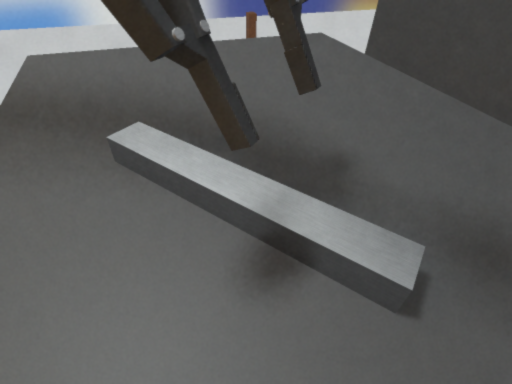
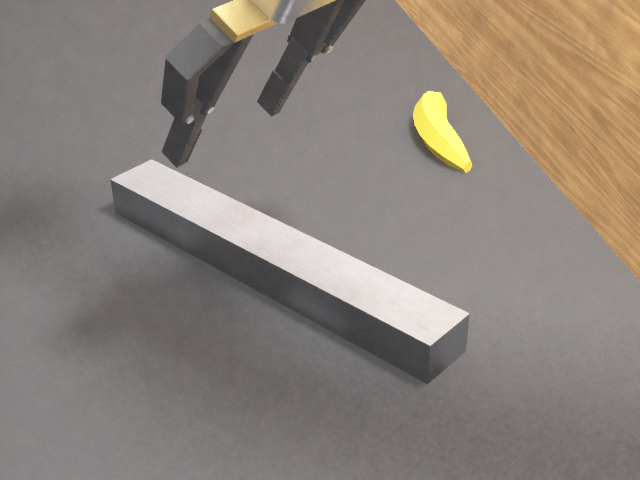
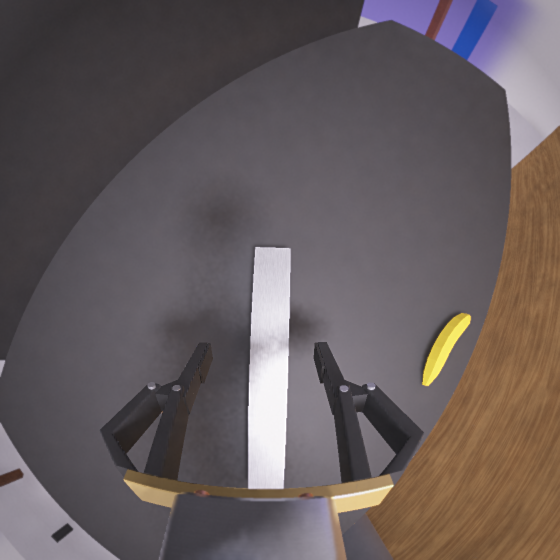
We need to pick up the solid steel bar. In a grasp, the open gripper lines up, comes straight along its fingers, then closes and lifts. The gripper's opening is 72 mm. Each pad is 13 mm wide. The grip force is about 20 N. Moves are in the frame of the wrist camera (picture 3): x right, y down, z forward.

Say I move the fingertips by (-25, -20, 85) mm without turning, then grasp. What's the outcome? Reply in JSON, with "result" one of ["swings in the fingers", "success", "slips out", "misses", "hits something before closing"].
{"result": "hits something before closing"}

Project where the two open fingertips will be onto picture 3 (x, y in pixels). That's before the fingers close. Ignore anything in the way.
(210, 308) and (279, 308)
